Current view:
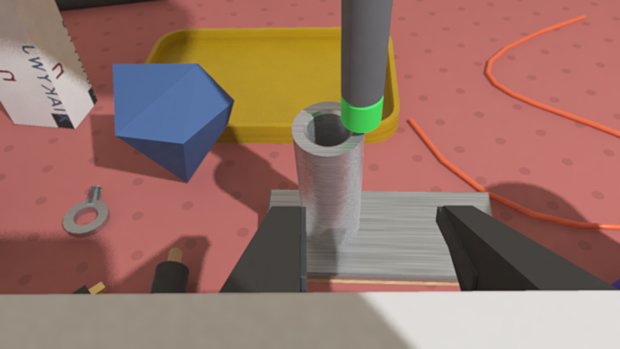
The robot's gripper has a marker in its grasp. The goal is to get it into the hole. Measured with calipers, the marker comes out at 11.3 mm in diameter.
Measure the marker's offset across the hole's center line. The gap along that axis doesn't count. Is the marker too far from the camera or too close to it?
Too far from the camera, by 1.0 mm.
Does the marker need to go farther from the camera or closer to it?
Closer to the camera, by 1.0 mm.
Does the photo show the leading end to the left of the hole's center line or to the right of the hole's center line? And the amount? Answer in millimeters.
9.2 mm right
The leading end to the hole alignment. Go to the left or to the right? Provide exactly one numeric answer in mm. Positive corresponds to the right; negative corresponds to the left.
-9.2
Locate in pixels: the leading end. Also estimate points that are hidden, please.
(360, 120)
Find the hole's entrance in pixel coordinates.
(328, 127)
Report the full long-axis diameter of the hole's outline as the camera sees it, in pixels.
44
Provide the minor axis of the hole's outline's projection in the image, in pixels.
33
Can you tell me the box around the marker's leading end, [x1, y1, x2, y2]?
[344, 108, 377, 132]
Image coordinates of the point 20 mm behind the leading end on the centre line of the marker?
(363, 65)
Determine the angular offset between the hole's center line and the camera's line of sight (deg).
42
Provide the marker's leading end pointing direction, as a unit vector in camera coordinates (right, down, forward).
[0.05, 0.59, 0.80]
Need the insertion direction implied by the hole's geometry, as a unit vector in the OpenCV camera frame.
[0.05, 0.59, 0.80]
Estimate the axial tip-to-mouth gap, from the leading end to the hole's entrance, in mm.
2.1
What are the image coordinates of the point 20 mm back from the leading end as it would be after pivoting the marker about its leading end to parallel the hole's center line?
(363, 65)
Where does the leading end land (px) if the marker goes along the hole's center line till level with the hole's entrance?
(360, 125)
